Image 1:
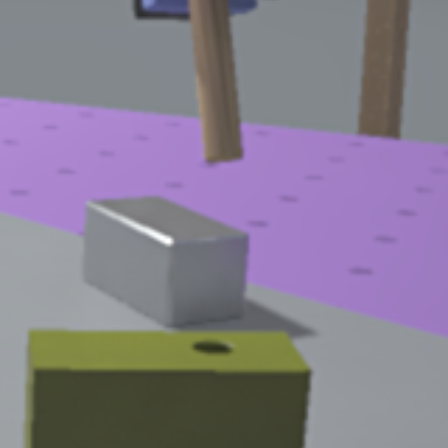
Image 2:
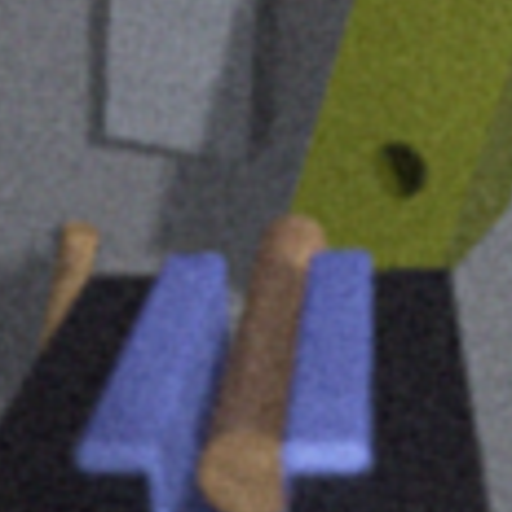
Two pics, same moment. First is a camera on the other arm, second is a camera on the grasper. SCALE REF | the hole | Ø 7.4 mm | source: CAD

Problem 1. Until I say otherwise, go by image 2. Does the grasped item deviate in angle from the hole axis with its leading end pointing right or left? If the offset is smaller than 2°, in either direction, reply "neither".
Left
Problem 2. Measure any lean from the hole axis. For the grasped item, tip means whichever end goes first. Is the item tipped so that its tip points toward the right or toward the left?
Its tip points toward the left.
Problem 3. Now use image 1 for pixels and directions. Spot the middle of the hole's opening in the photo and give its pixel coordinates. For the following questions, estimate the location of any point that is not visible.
(213, 347)
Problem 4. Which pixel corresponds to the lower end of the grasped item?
(224, 160)
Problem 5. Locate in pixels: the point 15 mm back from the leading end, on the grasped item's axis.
(215, 75)
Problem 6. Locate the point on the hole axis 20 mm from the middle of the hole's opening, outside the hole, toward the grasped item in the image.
(221, 239)
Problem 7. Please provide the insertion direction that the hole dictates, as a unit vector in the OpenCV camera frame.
[-0.04, 0.99, 0.17]
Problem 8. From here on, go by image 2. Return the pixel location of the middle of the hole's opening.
(397, 171)
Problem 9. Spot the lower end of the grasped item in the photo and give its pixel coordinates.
(292, 245)
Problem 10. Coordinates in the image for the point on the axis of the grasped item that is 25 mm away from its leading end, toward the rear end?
(275, 336)
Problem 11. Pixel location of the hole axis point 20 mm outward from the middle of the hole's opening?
(342, 214)
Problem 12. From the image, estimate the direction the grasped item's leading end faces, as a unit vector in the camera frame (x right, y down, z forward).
[0.03, -0.14, 0.99]
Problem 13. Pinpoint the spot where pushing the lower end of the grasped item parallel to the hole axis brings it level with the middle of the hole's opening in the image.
(396, 167)
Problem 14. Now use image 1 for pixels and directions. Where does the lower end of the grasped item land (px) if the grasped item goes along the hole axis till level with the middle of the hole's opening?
(211, 347)
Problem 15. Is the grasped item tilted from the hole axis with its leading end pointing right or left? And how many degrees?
9° right
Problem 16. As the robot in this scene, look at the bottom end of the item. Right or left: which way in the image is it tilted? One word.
right
